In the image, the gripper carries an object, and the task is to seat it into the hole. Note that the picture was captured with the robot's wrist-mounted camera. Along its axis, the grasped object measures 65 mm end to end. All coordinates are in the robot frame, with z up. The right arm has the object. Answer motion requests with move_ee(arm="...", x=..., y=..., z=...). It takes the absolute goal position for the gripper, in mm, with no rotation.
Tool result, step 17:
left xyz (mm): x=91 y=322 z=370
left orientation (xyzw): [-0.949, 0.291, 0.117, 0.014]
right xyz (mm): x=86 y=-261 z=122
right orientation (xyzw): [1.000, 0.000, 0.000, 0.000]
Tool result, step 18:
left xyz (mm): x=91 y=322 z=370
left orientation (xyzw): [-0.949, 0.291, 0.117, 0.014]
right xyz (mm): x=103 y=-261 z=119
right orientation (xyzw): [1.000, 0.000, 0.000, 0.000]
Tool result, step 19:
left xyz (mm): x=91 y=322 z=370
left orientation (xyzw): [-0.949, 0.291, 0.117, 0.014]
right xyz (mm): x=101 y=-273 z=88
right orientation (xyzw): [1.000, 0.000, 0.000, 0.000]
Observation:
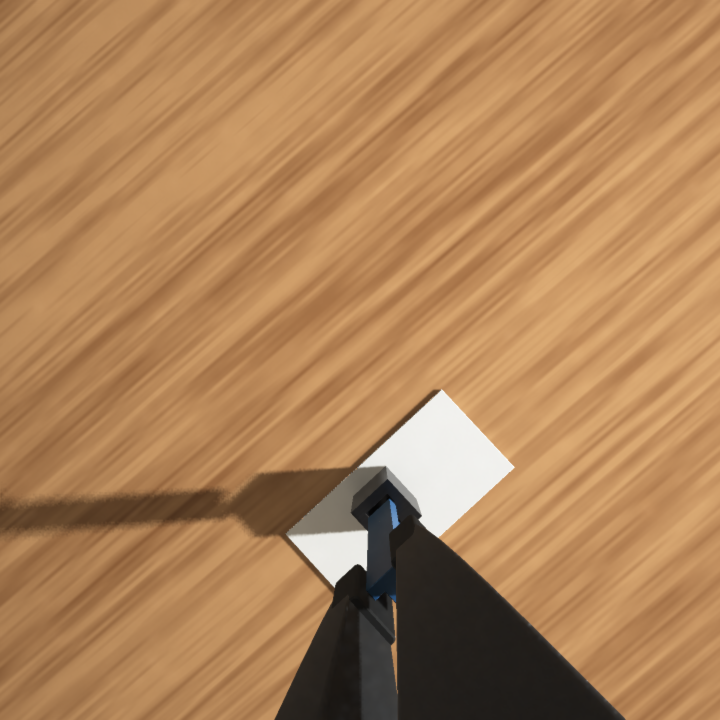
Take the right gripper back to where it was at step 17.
move_ee(arm="right", x=86, y=-261, z=122)
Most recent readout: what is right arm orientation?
[1.000, 0.000, 0.000, 0.000]
